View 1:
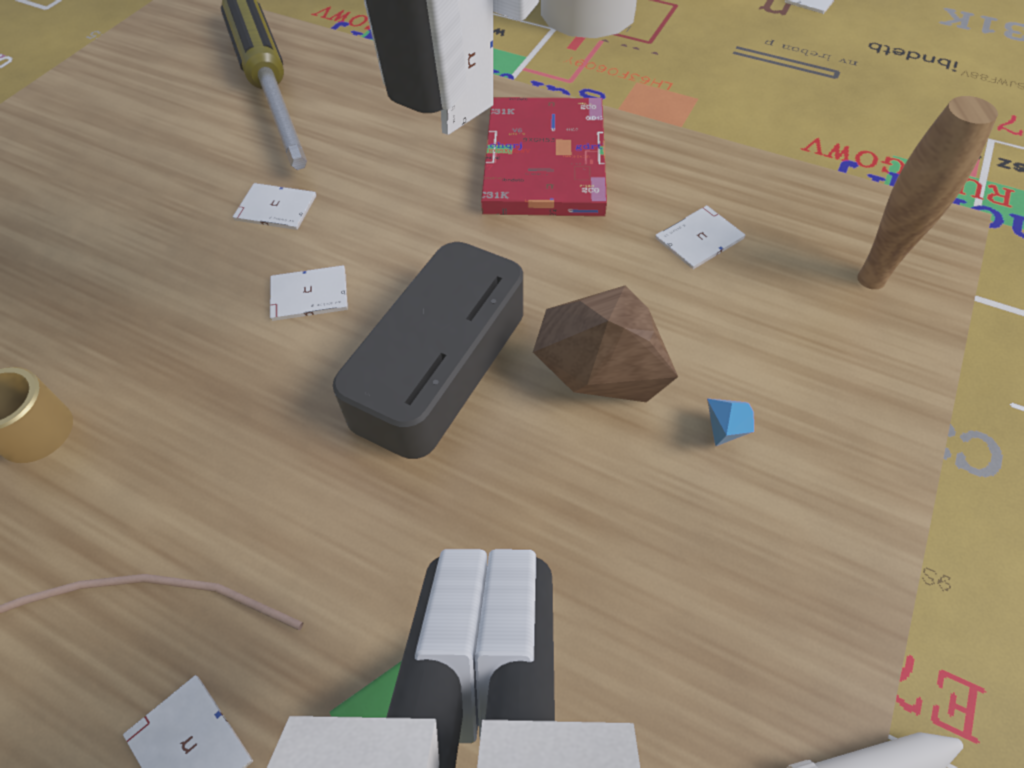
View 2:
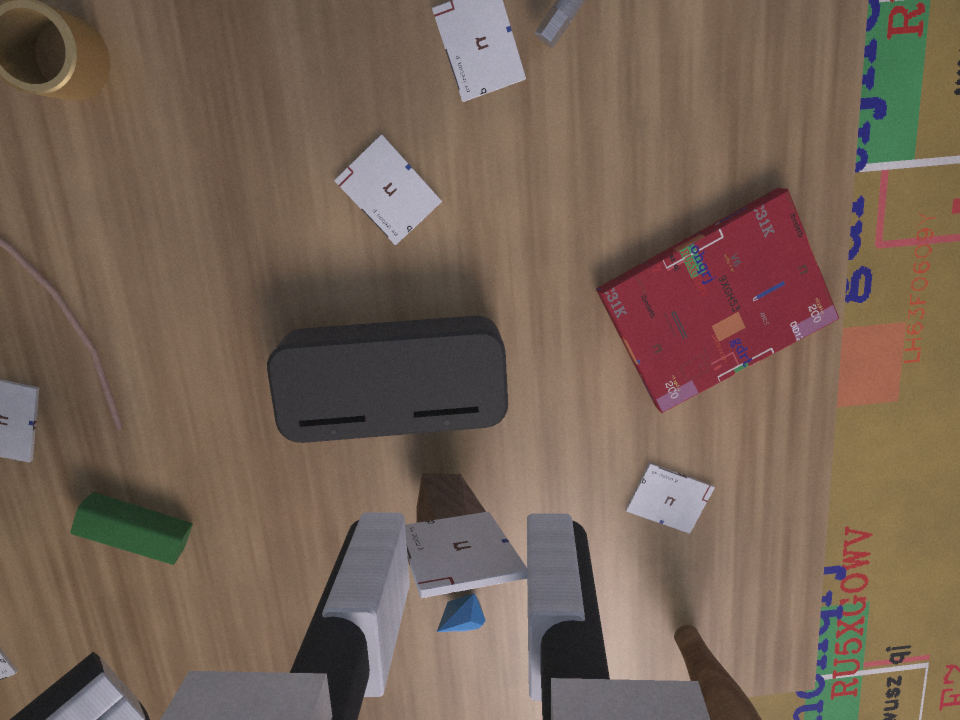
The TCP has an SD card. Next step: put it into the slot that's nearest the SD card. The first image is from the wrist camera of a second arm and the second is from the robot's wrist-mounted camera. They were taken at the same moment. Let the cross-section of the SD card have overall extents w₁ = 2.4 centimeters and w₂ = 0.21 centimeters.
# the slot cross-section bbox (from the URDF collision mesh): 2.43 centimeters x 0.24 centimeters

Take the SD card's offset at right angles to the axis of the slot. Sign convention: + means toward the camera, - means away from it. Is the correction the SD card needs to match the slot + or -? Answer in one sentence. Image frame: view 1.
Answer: The correction is -.

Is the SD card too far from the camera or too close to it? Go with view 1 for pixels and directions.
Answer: Too close to the camera, by 2 mm.
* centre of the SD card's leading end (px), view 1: (468, 119)
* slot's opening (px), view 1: (484, 298)
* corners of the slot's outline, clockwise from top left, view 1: (497, 276), (502, 278), (471, 321), (465, 318)
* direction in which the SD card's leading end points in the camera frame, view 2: [-0.26, -0.19, 0.95]
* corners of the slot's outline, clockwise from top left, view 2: (412, 411), (478, 406), (478, 412), (413, 417)
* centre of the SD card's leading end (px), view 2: (444, 521)
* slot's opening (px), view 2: (446, 412)

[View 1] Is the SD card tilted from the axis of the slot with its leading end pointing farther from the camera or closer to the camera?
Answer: closer
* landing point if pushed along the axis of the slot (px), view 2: (440, 412)
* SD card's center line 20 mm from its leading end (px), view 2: (462, 558)

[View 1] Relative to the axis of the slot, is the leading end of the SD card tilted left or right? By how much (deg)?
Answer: 2 degrees left
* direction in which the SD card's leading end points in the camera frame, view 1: [-0.01, 0.72, 0.69]
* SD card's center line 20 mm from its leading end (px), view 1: (466, 45)
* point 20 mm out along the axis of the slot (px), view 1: (481, 260)
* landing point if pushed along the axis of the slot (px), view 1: (481, 301)
